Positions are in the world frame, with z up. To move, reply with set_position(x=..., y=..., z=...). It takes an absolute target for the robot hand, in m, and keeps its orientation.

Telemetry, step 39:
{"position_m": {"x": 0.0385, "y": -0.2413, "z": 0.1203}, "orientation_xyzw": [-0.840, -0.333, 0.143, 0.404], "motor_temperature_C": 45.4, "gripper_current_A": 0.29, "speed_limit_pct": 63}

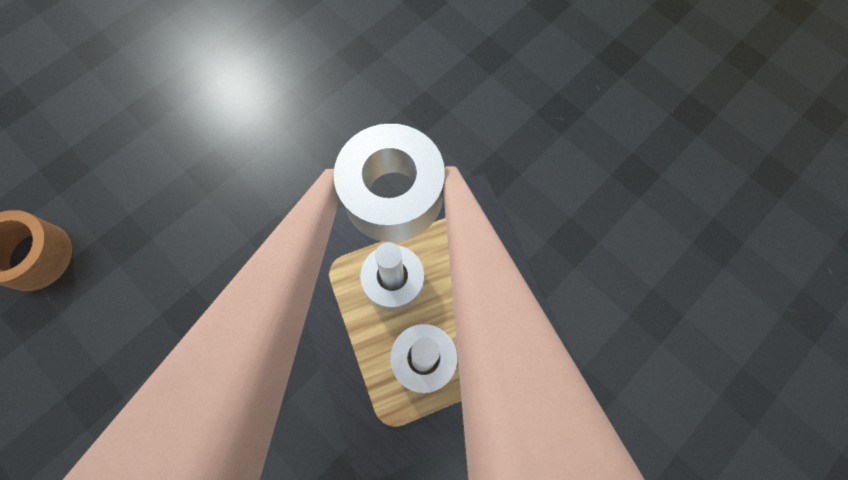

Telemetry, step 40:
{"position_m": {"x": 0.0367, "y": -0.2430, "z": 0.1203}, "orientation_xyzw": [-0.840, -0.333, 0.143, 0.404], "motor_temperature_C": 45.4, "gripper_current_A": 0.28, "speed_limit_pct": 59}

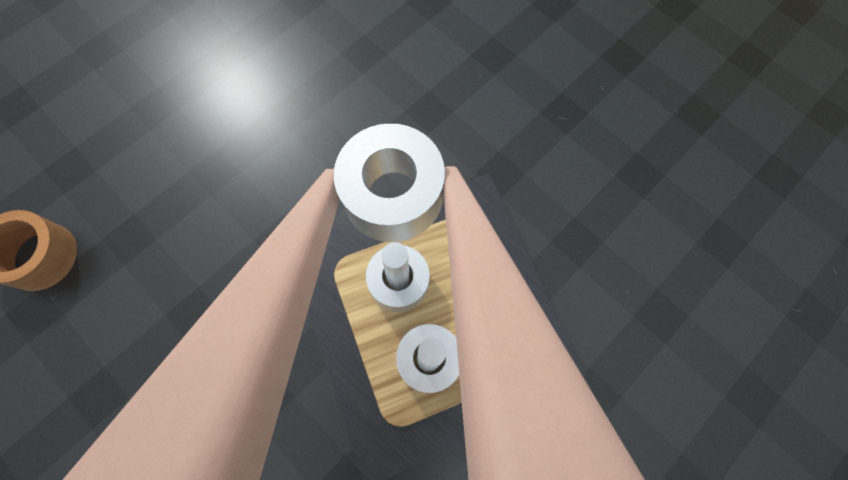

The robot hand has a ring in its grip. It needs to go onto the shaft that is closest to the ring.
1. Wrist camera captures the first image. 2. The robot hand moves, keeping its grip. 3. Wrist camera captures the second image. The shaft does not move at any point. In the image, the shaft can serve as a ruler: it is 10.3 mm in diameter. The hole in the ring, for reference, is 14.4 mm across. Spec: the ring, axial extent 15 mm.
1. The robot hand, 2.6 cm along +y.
set_position(x=0.0367, y=-0.2170, z=0.1203)

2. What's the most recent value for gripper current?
0.28 A

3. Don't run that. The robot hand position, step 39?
{"x": 0.0385, "y": -0.2413, "z": 0.1203}
